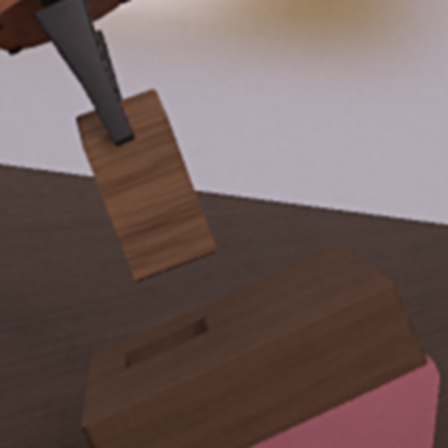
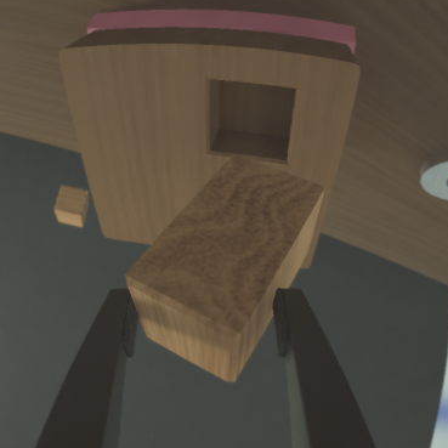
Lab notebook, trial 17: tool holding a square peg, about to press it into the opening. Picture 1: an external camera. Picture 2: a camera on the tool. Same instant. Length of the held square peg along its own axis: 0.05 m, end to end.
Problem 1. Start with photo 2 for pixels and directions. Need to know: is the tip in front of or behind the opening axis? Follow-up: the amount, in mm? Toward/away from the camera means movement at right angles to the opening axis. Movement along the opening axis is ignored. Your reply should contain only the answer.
Behind, 12.3 mm
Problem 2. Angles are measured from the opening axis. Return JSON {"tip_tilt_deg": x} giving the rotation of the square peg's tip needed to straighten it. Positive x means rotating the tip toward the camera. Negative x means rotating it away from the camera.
{"tip_tilt_deg": -5}
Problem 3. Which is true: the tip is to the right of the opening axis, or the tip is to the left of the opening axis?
Right
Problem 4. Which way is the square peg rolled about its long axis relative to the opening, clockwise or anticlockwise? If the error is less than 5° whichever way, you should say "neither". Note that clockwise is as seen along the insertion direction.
neither
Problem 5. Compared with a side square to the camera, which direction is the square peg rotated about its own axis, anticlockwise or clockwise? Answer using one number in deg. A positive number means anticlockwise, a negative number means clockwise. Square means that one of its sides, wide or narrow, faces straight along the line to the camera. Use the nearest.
19
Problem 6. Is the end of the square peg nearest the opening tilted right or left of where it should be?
right
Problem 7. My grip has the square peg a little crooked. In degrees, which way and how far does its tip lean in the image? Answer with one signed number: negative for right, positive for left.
-19°
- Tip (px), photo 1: [171, 250]
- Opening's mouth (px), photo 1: [164, 341]
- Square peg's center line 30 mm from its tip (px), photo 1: [140, 170]
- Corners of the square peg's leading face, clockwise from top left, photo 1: [130, 248], [200, 222], [213, 253], [140, 281]
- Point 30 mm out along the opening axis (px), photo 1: [125, 254]
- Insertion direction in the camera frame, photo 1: [0.39, 0.92, 0.09]
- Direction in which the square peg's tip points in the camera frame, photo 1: [0.27, 0.88, 0.40]
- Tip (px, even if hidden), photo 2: [275, 203]
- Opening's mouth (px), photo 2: [250, 122]
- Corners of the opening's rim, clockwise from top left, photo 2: [208, 80], [297, 89], [286, 162], [209, 152]
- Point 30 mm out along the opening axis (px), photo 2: [235, 173]
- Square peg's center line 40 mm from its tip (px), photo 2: [204, 305]
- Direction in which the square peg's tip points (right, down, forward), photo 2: [0.51, -0.70, 0.49]
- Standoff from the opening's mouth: 23.7 mm
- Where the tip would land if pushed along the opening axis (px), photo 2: [280, 160]
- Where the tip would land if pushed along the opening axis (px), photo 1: [201, 317]
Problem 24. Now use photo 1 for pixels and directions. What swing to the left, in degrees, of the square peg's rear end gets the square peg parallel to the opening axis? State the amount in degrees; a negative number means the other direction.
3
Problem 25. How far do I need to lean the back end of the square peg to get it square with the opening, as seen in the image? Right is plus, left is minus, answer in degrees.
-3°
